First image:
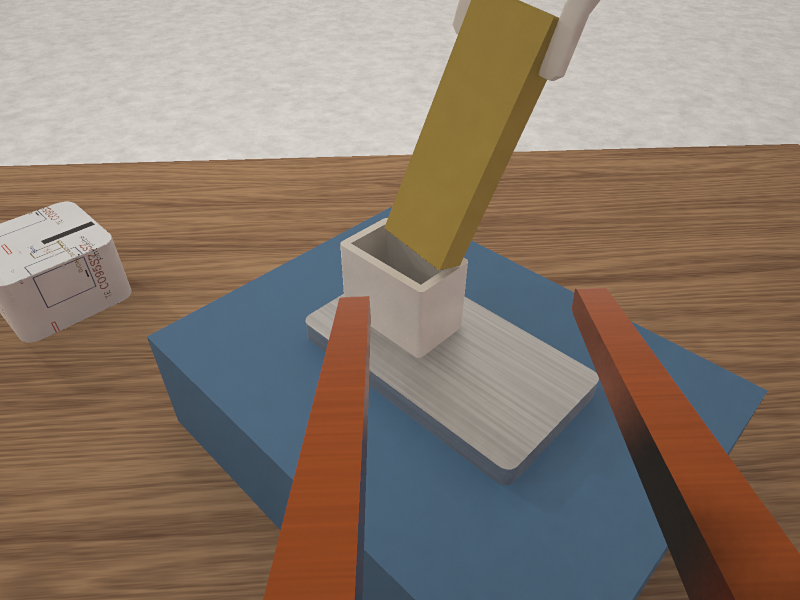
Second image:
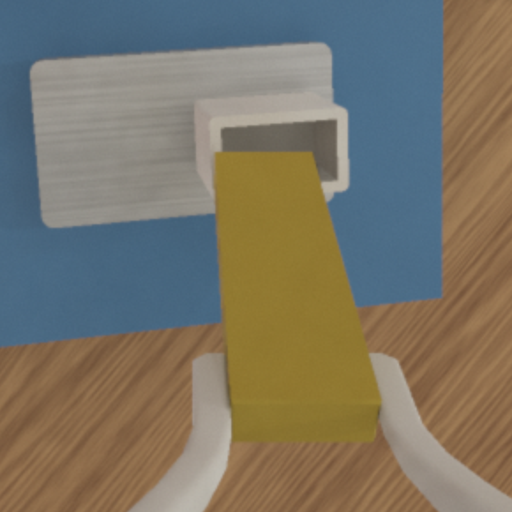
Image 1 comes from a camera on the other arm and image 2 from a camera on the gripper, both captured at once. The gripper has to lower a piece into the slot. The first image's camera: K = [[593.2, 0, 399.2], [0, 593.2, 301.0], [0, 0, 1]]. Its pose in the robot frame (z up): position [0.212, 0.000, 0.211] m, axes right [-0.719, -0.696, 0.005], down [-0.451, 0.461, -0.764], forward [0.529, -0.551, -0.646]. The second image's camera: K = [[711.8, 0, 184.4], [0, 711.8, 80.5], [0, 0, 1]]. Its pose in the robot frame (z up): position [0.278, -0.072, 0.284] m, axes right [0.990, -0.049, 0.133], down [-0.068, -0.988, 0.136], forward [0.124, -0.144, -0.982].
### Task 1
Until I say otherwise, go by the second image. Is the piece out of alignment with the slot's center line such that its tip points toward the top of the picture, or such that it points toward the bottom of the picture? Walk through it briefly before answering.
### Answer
Tip at (262, 168)
50 mm back along its center line: (284, 300)
If it were straight, that would be at (318, 228)
The difference has a component of 76.7 px toward the bottom of the picture
At about 4.43 px/mm, that's 76.7 / 4.43 = 17.3 mm
Its tail end leans asin(17.3 / 50) = 20° that way, so its tip points toward the top of the picture
Answer: up
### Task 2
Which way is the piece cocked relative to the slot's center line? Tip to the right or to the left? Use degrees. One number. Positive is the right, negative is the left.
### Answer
7
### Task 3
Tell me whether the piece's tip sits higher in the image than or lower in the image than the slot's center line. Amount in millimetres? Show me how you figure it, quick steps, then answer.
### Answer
Tip at (262, 168), slot at (280, 154)
Gap along the axis ≈ 3.6 mm
Pushed straight in, it lands at (259, 164)
Its miss has a component of 9.3 px toward the bottom of the picture
Scale that way ≈ 3.41 px/mm
Offset = 9.3 / 3.41 = 2.7 mm
Answer: lower, 2.7 mm
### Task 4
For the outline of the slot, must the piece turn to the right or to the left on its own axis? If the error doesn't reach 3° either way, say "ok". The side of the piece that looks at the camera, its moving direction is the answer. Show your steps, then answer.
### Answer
Across its tip, its midline runs from (216, 168) to (308, 168)
Matched to the slot, that would run from (215, 169) to (308, 167)
So it's rolled about 1° to the right
Answer: ok
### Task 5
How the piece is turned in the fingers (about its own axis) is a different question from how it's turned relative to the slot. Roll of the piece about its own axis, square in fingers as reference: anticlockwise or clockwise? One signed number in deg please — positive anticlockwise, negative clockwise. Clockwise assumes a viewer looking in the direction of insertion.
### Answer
0
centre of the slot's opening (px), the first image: (402, 251)
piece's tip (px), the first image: (421, 247)
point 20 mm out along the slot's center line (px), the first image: (403, 202)
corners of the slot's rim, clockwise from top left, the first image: (350, 243), (387, 223), (457, 260), (420, 284)
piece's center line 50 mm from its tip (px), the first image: (480, 107)
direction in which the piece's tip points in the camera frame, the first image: [-0.34, 0.80, 0.49]
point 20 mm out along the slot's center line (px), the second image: (300, 173)
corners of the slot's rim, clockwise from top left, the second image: (220, 127), (336, 118), (338, 180), (223, 191)
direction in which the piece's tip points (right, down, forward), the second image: [0.00, -0.47, 0.88]
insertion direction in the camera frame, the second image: [-0.13, -0.14, 0.98]
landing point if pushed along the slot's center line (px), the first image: (420, 256)
